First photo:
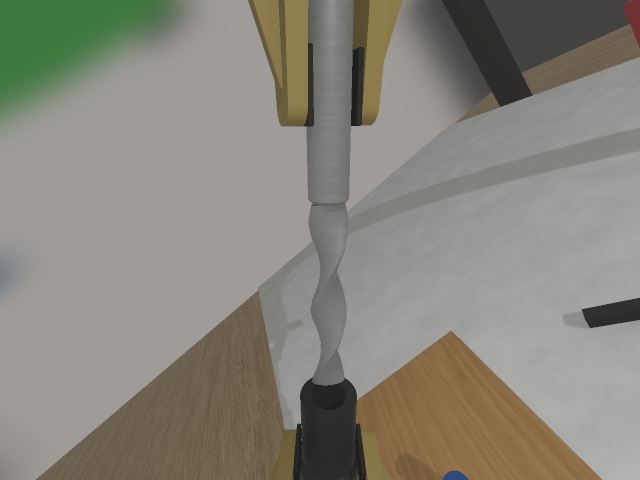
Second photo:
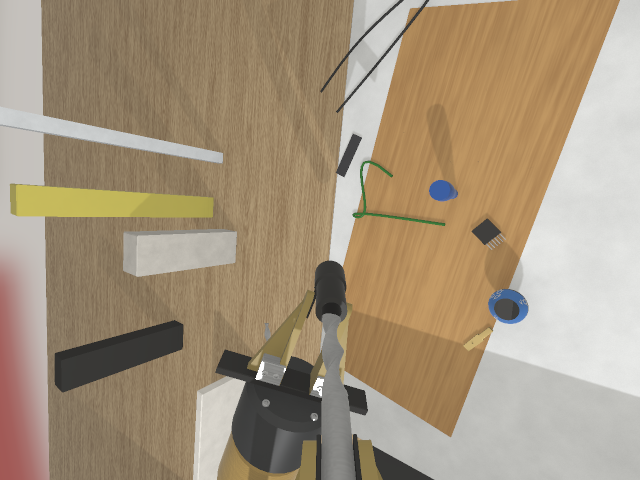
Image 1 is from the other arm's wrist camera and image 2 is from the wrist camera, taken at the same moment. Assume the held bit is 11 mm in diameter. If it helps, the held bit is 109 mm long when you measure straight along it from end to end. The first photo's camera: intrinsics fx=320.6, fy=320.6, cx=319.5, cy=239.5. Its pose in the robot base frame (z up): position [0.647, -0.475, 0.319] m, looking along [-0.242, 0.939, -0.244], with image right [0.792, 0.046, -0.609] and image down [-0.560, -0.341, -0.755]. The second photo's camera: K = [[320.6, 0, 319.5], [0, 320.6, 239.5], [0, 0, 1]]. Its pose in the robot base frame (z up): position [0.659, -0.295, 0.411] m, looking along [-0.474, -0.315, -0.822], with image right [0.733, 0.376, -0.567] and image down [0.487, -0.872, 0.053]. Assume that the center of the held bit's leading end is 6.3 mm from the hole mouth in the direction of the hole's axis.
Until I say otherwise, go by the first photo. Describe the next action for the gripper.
It's lined up and straight, so slide it straight in.
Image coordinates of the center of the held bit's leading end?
(328, 379)
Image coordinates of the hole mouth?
(328, 394)
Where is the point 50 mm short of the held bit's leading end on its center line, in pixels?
(328, 237)
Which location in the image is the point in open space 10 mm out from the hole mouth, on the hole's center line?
(328, 370)
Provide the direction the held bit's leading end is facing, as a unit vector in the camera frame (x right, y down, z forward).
[0.01, 0.94, 0.34]
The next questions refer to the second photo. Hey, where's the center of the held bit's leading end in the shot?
(331, 317)
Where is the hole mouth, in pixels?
(331, 311)
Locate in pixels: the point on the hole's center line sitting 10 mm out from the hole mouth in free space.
(331, 321)
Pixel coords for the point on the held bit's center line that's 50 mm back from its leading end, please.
(334, 382)
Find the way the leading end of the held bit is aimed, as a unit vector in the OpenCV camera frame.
[0.01, -0.34, 0.94]
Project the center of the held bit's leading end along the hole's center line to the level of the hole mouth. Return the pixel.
(331, 311)
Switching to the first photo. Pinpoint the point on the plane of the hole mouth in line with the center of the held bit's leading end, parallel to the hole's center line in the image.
(328, 394)
